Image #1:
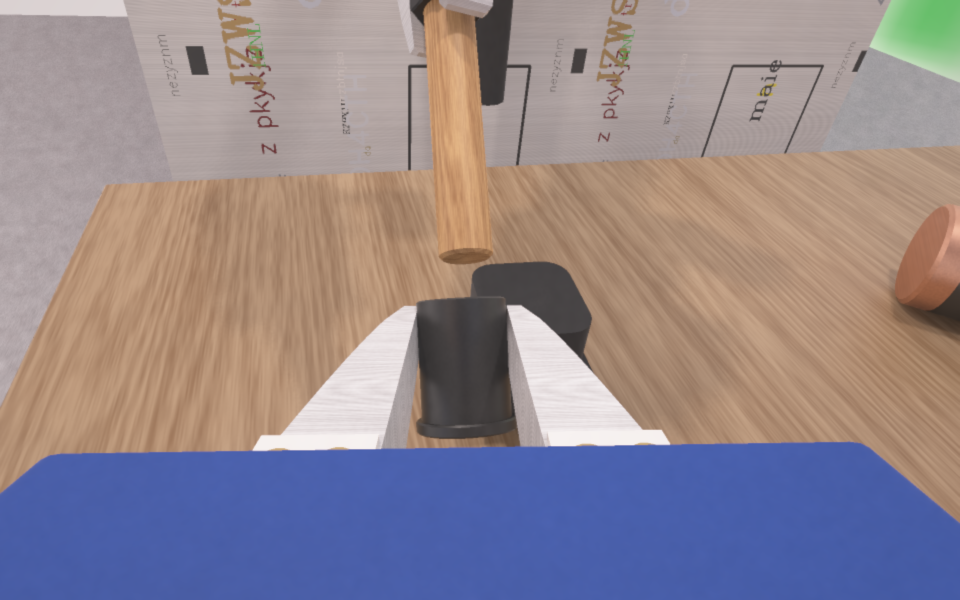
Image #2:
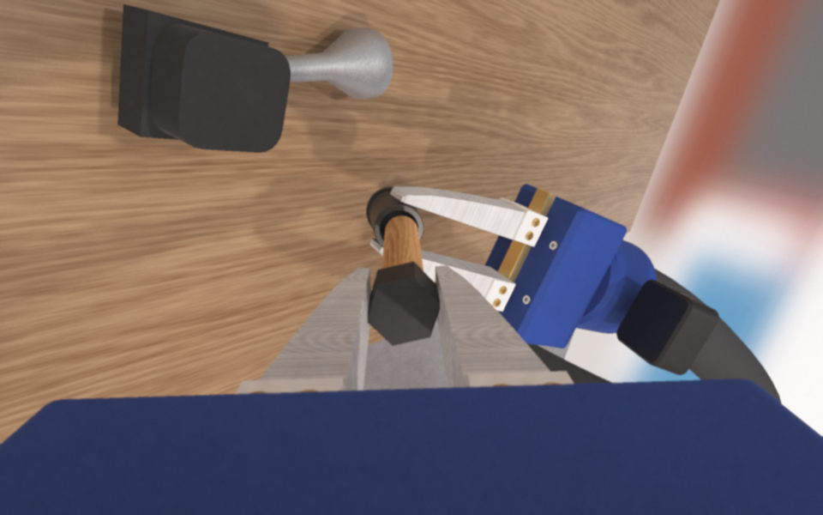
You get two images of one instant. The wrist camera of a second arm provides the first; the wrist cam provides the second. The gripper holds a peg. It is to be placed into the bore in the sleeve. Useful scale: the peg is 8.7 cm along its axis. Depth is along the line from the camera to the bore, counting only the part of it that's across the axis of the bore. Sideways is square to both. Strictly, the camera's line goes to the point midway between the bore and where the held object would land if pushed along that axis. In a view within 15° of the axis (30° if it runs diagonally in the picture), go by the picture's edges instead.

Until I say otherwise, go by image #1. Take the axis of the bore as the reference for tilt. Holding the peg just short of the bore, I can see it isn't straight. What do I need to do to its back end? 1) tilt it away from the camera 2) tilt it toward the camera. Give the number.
2
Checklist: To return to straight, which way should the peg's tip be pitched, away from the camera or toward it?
The tip should be pitched 7.4° away from the camera.
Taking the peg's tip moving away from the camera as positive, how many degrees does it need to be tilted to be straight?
7.4°
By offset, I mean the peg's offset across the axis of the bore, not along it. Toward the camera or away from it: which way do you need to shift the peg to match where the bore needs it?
Toward
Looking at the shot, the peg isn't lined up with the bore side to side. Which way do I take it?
Left
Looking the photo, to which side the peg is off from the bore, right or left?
Right
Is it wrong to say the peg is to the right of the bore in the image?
No
